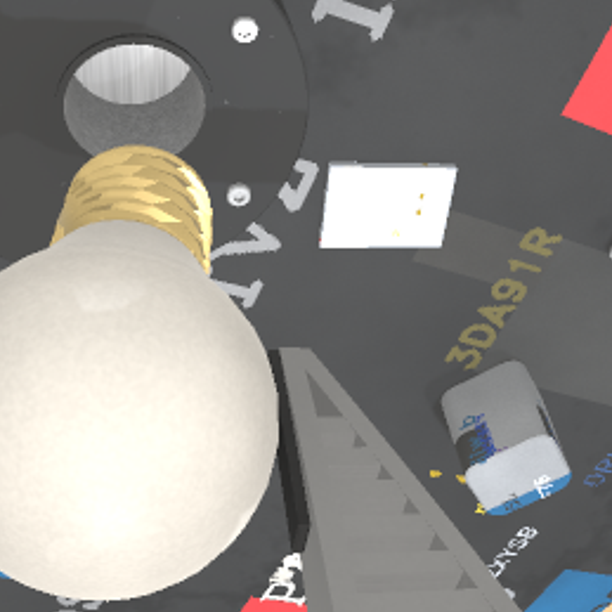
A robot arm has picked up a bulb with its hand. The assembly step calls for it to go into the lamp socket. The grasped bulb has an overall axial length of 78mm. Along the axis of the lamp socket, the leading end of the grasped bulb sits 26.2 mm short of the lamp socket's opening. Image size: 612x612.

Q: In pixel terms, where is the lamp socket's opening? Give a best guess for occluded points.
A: (134, 107)
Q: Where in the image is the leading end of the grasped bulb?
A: (139, 207)
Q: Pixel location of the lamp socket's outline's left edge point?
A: (64, 111)
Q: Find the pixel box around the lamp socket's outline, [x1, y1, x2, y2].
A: [63, 44, 204, 166]
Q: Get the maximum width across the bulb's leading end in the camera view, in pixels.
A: 135 px
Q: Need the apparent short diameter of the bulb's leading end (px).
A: 115 px
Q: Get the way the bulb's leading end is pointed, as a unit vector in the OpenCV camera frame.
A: [0.12, -0.65, 0.75]
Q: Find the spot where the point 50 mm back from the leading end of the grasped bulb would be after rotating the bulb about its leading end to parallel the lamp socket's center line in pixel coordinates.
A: (149, 415)
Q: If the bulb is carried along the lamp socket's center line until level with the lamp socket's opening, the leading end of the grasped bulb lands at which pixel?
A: (134, 131)
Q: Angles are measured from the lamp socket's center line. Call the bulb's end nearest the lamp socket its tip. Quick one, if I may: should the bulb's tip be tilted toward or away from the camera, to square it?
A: Toward
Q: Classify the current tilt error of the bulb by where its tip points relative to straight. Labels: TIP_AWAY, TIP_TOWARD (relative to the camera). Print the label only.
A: TIP_AWAY
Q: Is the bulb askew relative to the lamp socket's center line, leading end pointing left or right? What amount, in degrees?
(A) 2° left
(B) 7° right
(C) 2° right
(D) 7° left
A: B
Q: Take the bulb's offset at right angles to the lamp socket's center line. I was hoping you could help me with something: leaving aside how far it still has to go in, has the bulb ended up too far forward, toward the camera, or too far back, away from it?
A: back
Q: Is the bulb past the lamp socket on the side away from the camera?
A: Yes
